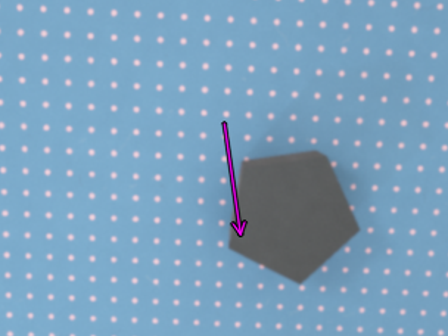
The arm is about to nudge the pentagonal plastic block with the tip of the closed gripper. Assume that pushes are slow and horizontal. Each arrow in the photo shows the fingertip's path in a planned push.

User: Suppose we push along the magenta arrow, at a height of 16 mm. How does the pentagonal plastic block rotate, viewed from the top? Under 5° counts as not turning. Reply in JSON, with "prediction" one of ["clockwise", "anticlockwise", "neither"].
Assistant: {"prediction": "anticlockwise"}
